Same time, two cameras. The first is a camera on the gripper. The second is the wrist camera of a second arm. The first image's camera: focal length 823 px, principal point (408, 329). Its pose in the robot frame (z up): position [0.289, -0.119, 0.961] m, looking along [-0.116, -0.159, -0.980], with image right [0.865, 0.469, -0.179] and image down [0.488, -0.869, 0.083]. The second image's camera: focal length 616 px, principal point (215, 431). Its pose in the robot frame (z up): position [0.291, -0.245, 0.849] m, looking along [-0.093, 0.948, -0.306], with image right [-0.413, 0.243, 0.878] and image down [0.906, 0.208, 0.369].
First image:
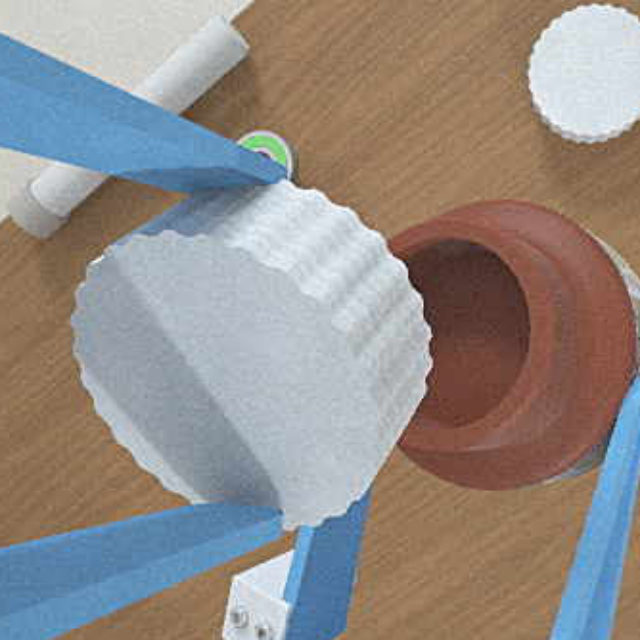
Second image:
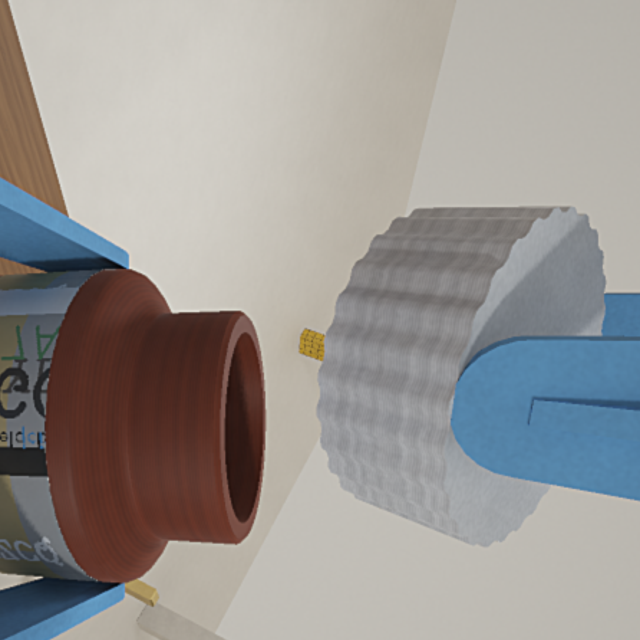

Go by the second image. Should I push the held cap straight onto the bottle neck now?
Not yet. Swing the held cap's tail end 12° up in the image and 33° farther from the camera, pivoting on its leading end. Shift the held cap 10.9 mm down in the image and 4.3 mm farther from the camera. Then push it straight on.
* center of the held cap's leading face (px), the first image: (286, 324)
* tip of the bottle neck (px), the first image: (438, 332)
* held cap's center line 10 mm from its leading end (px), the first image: (253, 358)
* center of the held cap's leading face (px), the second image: (412, 363)
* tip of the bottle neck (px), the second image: (246, 427)
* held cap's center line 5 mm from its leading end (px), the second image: (440, 368)
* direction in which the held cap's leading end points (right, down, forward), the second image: [-0.66, -0.25, 0.71]
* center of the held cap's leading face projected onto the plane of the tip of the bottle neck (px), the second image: (242, 365)
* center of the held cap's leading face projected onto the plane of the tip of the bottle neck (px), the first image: (380, 340)
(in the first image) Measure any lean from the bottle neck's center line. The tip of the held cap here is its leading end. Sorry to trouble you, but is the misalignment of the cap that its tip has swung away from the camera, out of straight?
Yes
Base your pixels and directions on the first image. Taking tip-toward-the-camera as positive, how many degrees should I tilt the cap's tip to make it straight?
11 degrees
